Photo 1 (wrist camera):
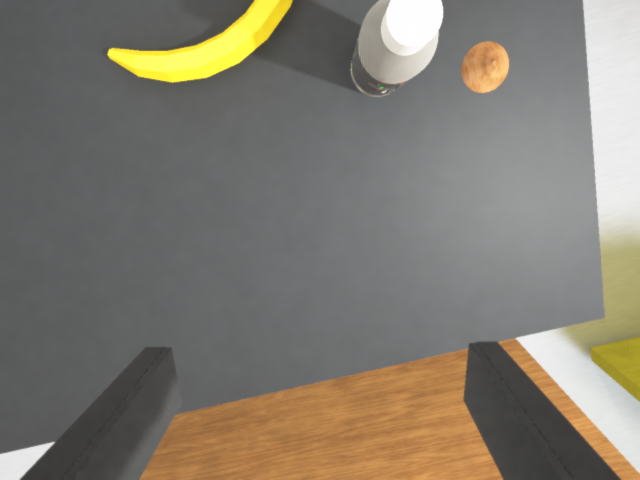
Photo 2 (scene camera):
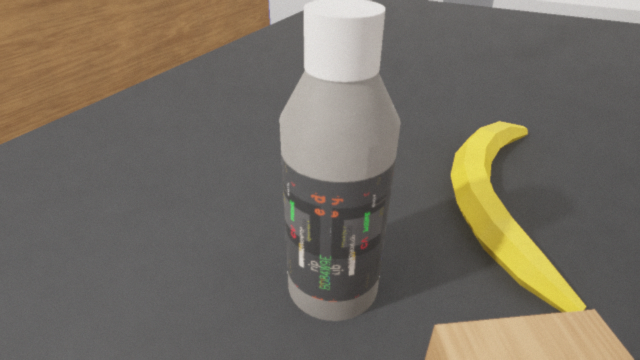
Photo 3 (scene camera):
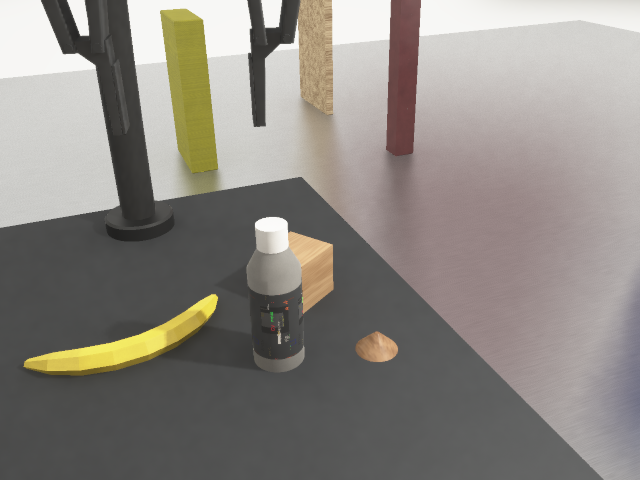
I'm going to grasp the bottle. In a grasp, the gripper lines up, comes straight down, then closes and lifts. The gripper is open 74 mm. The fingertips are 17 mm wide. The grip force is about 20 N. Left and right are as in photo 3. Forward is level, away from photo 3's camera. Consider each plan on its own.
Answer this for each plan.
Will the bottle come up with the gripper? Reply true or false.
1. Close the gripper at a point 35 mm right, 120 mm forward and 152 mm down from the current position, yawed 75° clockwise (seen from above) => true
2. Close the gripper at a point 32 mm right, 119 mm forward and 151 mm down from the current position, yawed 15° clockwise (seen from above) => true
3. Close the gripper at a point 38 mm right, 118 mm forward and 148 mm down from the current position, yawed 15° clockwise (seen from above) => true
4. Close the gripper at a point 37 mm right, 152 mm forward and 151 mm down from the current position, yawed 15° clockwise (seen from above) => false
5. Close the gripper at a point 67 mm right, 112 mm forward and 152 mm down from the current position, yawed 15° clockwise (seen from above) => false
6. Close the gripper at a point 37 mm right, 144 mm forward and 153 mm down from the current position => false
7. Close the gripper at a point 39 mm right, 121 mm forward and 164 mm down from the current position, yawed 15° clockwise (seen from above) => true
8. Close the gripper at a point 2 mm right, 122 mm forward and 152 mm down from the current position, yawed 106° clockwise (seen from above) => false
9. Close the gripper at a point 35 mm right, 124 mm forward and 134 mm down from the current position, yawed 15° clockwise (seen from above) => true
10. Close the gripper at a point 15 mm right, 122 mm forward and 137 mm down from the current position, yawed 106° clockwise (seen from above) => false
